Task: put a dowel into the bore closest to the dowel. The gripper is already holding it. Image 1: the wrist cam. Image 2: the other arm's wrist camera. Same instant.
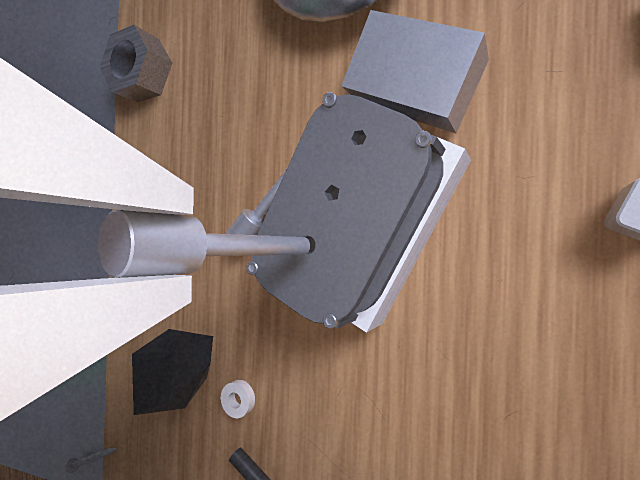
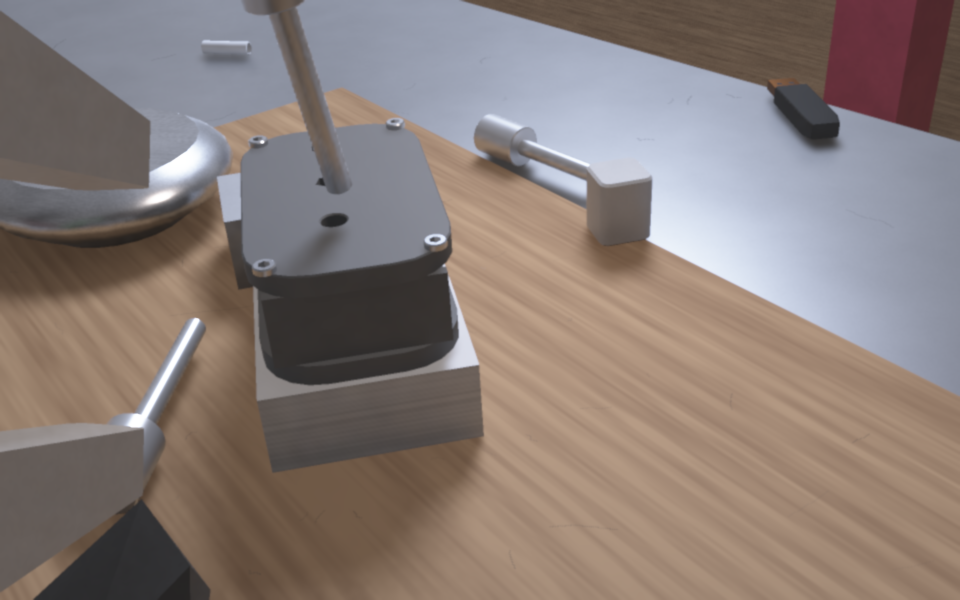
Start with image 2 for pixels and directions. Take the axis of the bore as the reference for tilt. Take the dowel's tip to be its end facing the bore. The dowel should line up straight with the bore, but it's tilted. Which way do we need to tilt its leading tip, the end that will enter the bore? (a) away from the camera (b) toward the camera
b
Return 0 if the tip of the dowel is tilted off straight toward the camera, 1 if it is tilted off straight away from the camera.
1
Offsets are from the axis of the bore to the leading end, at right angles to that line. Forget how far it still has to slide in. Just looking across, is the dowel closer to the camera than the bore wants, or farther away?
farther away
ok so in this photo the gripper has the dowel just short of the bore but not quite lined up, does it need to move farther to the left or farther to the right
farther to the left
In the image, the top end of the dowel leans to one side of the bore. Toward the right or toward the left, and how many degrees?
Toward the left, 9°
